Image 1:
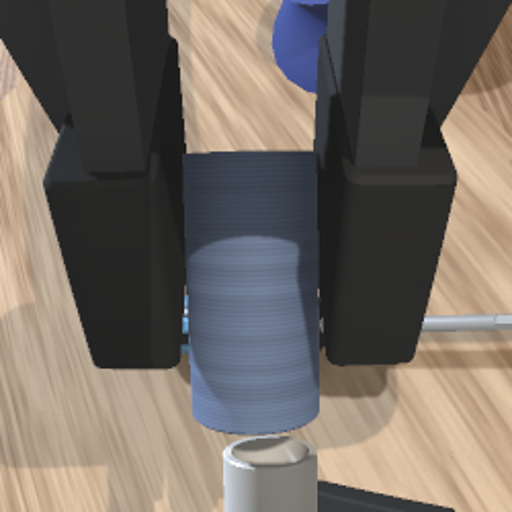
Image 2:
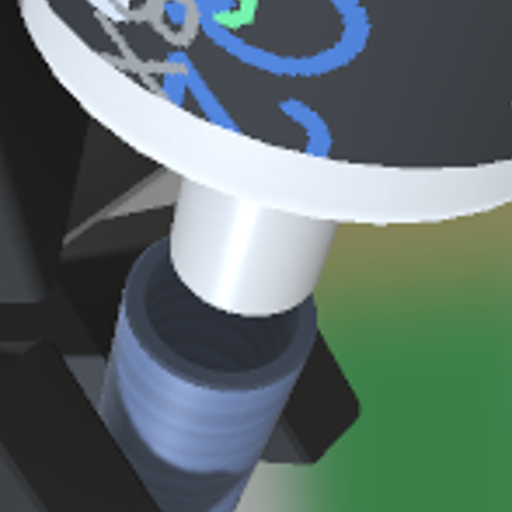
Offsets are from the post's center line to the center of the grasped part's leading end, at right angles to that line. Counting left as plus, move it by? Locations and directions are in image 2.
-1 mm
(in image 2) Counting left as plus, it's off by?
1 mm
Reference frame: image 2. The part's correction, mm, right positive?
1 mm
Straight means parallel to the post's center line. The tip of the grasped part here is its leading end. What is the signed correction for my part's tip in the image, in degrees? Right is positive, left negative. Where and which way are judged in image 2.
-2°
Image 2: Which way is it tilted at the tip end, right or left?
right
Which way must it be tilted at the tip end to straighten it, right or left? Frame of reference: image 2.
left
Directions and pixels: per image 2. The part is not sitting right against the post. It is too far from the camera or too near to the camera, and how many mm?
Too near to the camera, by 1 mm.
